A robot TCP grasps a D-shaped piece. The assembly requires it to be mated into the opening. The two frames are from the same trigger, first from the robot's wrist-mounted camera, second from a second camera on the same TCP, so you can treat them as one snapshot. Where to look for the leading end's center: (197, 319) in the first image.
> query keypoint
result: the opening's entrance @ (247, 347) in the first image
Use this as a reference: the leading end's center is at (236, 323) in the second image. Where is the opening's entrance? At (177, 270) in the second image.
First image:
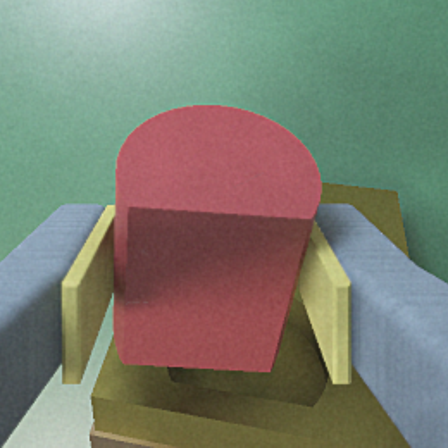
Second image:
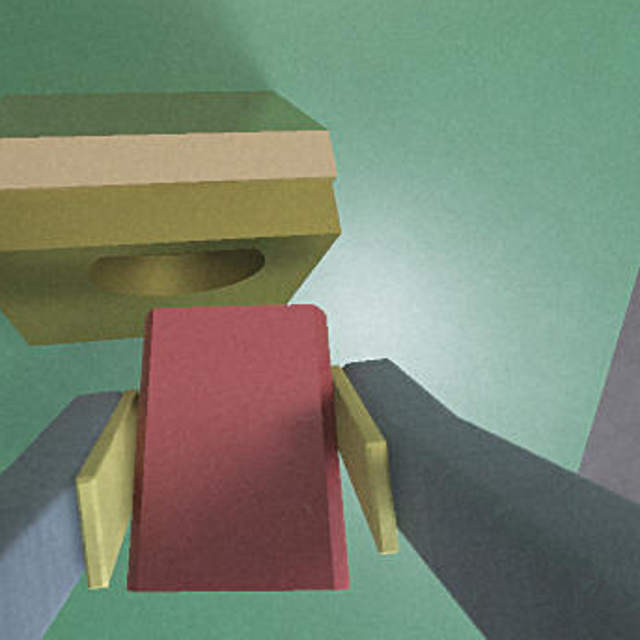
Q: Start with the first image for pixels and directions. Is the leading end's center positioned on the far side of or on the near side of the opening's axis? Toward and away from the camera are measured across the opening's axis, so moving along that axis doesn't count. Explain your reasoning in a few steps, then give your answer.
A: The first image: leading end at (197, 319), opening at (247, 347)
The second image: leading end at (236, 323), opening at (177, 270)
Let g be the gap along the axis, d the offset away from the first image's camera, and s the offset to the right in the first image
s ≈ -9.7 mm
In the first image it looks 3.8 mm out along the axis: 0.59 g + 0.8 d + 0.05 s = 3.8
In the second image it looks 10.0 mm out along the axis: 0.95 g + 0.31 d + 0.02 s = 10.0
Solving: g = 11.8 mm, d = -3.4 mm
Answer: Near side
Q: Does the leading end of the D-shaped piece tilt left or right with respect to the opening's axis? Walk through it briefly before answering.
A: Leading end at (197, 319)
30 mm back along its center line: (213, 207)
If it were straight, that would be at (196, 194)
The difference has a component of 17.8 px right
At about 6.09 px/mm, that's 17.8 / 6.09 = 2.9 mm
Its tail end leans asin(2.9 / 30) = 6° that way, so its leading end points left
Answer: Left
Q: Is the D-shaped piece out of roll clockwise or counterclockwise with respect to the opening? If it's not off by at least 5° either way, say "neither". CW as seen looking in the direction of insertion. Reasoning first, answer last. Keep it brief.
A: Across its leading end, its midline runs from (114, 314) to (280, 324)
Matched to the opening, that would run from (117, 300) to (280, 339)
So it's rolled about 11° counterclockwise
Answer: Counterclockwise
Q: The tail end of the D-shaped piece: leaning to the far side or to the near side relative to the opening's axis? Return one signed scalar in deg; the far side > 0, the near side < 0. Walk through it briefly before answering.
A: Leading end at (197, 319)
30 mm back along its center line: (213, 207)
If it were straight, that would be at (196, 194)
The difference has a component of 11.4 px to the near side
At about 4.18 px/mm, that's 11.4 / 4.18 = 2.7 mm
Its tail end leans asin(2.7 / 30) = 5° that way, so its leading end points to the far side
Answer: -5
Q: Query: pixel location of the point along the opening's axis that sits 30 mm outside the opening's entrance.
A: (252, 234)
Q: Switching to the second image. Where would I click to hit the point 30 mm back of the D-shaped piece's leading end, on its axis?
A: (237, 518)
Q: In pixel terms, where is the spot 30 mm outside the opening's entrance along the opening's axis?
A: (189, 442)
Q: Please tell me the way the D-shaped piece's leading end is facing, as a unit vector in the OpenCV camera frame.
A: [-0.01, -0.87, 0.50]
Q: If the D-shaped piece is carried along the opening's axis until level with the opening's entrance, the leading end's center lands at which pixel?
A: (229, 258)
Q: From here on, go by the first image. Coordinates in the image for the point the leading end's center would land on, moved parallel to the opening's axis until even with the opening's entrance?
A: (198, 362)
